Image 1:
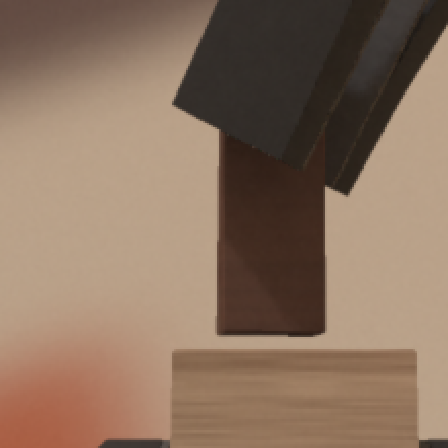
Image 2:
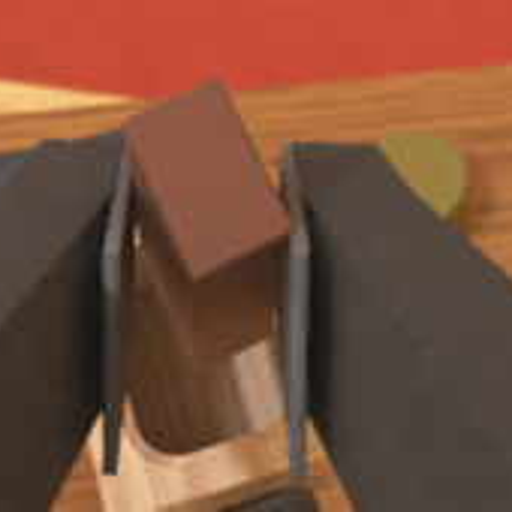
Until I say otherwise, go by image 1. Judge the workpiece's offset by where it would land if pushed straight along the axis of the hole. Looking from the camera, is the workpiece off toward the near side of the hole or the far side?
Far side

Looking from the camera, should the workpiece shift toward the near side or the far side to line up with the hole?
Near side

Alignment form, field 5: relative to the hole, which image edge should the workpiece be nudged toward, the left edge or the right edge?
Right edge

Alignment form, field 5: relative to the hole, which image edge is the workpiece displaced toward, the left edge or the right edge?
Left edge
